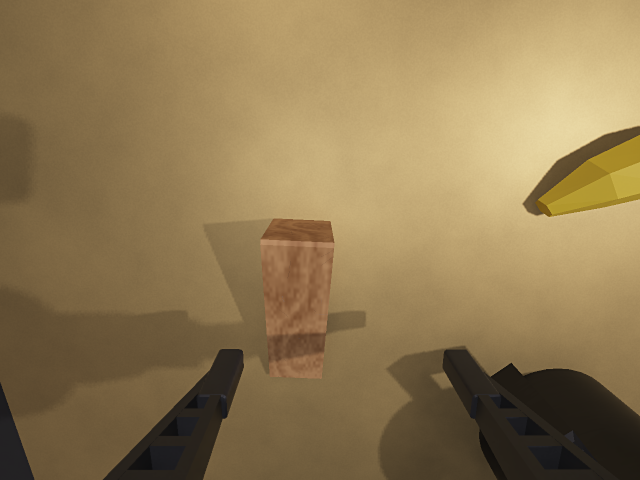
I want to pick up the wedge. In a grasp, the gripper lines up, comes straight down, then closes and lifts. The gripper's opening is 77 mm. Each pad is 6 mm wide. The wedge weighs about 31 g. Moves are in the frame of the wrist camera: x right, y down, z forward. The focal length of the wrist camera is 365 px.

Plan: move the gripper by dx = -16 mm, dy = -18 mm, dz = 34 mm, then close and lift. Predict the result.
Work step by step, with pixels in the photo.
Open fingertips: [224, 297] and [385, 297]
Their height above the table: 7 mm
Way in: clear.
The fingers overlap it by 20 mm from their tips.
Width at the pads: 27 mm
Once gripped, the pads press on it head-on.
Weight: about 31 g
Center of mass: [298, 289], 7 mm horizontally from the middle of where it's gripped
The pads can hold that.
Answer: It's held firmly, and lifts cleanly.

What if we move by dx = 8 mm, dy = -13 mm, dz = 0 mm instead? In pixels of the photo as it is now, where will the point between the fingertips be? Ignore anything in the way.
[364, 326]

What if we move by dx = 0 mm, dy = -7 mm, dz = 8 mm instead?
[342, 334]
